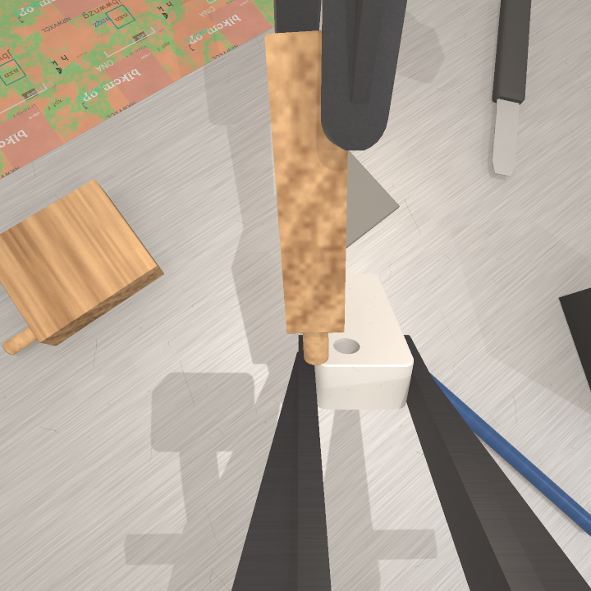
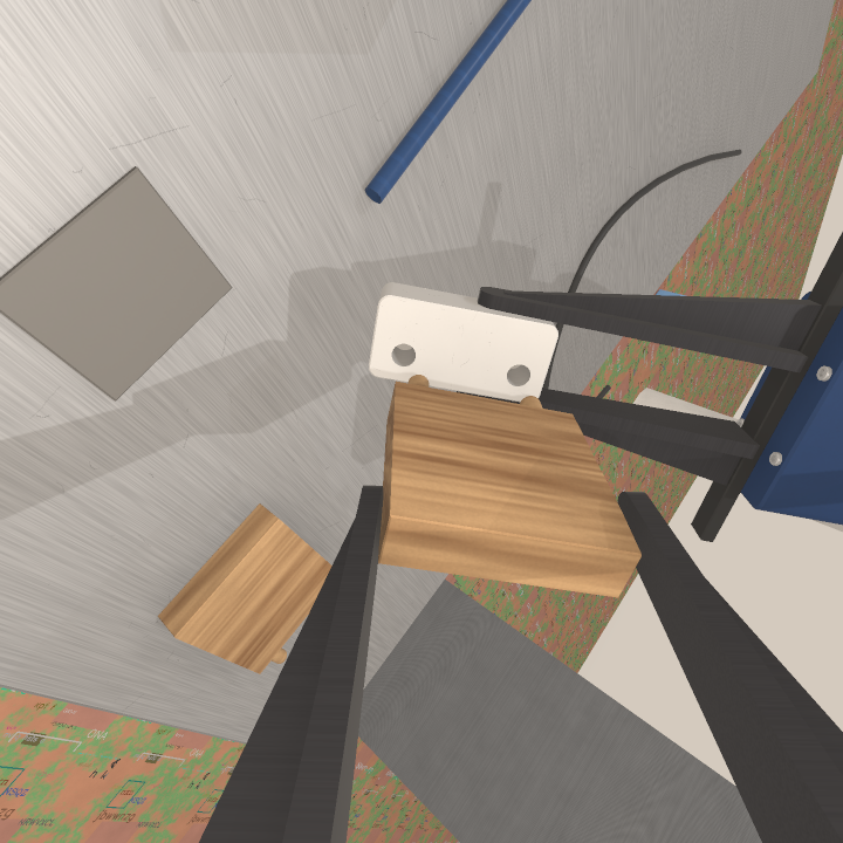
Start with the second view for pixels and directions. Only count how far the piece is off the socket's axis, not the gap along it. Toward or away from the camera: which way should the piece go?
Toward the camera
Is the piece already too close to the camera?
No
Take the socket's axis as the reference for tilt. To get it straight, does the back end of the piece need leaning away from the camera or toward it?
Toward the camera
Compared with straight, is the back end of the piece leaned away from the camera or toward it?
Away from the camera
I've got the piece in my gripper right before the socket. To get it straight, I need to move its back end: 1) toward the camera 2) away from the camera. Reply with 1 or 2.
1
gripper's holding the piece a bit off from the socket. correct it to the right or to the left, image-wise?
to the left
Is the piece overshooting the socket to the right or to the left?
right
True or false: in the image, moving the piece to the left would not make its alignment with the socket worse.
True
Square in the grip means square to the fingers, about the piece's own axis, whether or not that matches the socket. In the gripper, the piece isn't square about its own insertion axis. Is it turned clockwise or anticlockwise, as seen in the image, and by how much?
clockwise, 11°
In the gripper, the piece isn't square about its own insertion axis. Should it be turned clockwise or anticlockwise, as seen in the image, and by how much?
anticlockwise, 11°
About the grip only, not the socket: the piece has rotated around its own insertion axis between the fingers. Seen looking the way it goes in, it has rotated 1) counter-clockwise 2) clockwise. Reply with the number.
2
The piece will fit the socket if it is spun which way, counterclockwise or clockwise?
counterclockwise
